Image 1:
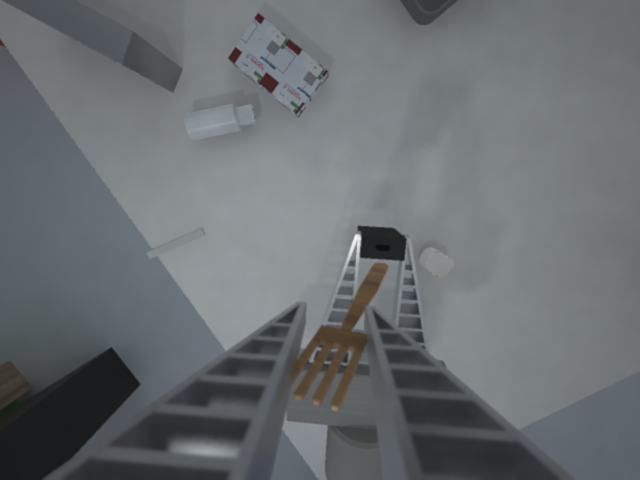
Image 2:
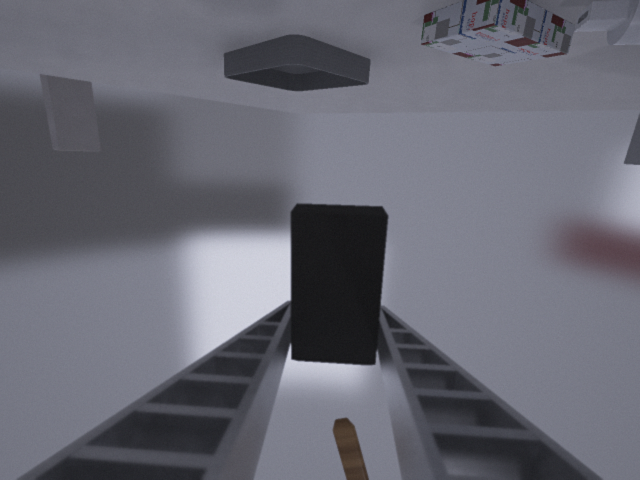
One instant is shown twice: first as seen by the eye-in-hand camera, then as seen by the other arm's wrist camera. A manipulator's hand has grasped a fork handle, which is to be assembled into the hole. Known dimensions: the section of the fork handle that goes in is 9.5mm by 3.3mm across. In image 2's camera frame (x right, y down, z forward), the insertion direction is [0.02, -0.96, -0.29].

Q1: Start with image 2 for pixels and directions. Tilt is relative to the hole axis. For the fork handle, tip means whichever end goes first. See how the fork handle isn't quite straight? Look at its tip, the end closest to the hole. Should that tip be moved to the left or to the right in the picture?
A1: Right
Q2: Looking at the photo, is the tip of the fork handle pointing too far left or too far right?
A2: It's pointing too far left.
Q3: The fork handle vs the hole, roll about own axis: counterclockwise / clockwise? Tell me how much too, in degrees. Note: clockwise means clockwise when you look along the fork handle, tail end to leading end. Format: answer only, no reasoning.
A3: counterclockwise, 1°
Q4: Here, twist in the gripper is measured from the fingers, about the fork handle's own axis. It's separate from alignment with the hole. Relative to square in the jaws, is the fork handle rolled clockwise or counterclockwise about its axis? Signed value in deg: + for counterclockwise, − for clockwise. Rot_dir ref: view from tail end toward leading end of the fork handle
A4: 1
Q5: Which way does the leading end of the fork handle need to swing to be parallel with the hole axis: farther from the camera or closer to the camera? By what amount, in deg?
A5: closer, 5°
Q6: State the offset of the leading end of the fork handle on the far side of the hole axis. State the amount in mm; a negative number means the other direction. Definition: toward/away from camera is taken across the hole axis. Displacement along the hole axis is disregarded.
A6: -5
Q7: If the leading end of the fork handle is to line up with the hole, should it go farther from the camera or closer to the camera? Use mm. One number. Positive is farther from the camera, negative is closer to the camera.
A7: 5
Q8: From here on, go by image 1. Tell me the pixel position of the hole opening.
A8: [383, 247]
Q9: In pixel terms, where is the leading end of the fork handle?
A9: [381, 264]
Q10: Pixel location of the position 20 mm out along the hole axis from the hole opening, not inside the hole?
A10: [387, 254]
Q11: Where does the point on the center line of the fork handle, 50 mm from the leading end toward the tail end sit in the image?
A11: [364, 296]
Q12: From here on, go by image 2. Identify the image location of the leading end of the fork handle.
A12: [341, 420]
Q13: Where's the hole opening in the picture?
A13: [334, 352]
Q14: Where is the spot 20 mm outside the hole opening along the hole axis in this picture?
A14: [332, 393]
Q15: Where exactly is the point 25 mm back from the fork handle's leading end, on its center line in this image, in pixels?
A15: [355, 469]
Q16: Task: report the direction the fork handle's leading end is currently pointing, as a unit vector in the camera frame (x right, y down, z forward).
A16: [-0.25, -0.95, -0.18]
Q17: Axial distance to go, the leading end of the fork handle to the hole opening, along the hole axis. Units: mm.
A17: 28 mm
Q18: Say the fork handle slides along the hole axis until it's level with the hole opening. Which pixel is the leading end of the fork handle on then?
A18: [344, 361]
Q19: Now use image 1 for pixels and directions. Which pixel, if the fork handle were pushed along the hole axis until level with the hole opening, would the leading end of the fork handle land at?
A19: [376, 254]
